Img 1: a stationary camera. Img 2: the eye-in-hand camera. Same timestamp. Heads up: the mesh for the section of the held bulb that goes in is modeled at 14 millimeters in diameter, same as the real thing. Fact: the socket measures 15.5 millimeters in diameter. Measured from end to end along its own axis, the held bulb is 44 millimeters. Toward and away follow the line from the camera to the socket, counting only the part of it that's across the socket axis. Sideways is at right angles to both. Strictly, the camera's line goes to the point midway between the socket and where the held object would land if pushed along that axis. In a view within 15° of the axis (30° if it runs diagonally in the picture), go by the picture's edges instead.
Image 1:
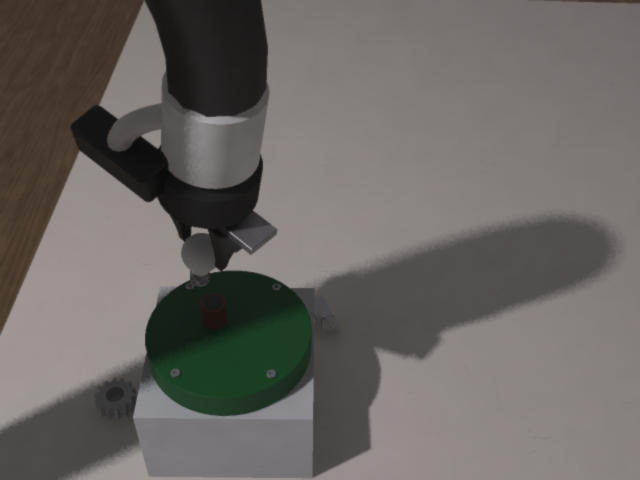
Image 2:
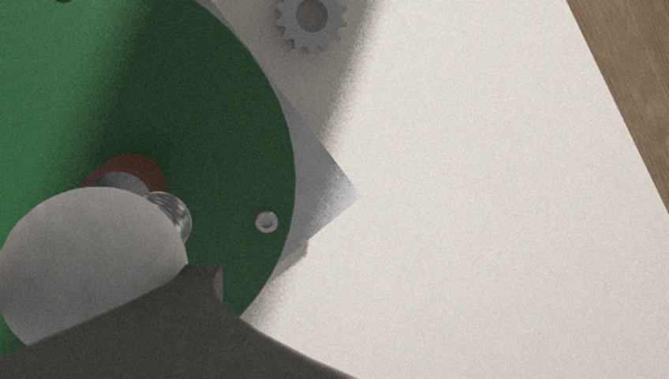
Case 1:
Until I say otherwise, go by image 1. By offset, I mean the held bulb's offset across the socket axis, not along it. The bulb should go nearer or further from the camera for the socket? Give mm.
Nearer, 9.2 mm.

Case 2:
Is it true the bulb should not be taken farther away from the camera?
Yes

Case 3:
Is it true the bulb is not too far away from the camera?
No

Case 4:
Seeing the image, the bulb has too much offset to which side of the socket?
The left

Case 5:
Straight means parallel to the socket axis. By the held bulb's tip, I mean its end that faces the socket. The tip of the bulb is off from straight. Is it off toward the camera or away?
away

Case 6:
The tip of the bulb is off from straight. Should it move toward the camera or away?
toward

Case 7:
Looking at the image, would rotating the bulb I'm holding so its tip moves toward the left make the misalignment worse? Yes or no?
Yes

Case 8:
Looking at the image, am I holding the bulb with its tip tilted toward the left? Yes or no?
Yes

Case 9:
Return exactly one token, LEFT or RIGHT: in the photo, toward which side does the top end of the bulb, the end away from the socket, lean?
RIGHT
